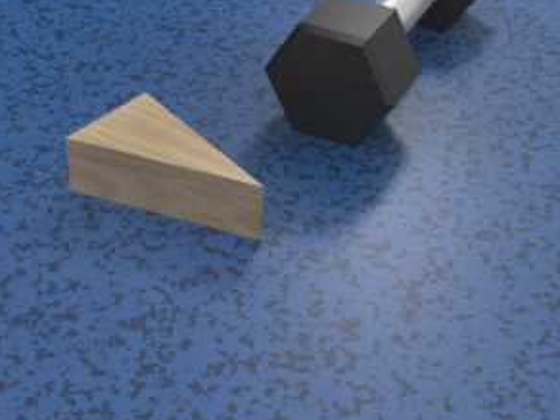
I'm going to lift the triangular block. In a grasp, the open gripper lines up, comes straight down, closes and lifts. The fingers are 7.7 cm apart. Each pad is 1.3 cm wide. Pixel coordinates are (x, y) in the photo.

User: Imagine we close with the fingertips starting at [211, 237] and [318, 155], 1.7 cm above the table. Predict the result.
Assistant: It's held firmly, and lifts cleanly.
